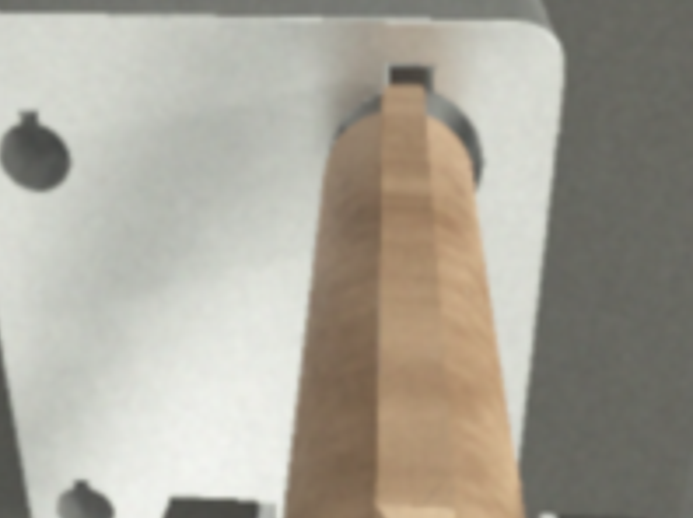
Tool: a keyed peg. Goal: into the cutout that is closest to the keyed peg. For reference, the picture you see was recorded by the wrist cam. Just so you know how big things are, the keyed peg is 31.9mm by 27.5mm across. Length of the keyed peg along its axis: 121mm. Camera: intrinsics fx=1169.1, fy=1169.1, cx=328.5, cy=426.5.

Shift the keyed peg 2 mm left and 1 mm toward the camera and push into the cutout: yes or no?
No. That move goes the wrong way. Shift the keyed peg 2 mm right and 1 mm toward the camera. Then slide it straight in.
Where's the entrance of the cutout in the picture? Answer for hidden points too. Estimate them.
[405, 165]
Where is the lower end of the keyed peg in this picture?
[397, 181]
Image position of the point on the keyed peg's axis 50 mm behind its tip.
[398, 311]
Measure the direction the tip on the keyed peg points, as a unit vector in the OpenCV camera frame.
[0.04, -0.56, 0.83]
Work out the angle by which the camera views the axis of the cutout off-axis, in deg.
22°
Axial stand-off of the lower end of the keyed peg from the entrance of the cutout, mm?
6 mm
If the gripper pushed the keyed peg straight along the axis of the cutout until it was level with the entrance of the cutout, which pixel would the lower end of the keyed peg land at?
[396, 168]
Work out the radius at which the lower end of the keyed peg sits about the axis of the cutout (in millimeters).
2 mm
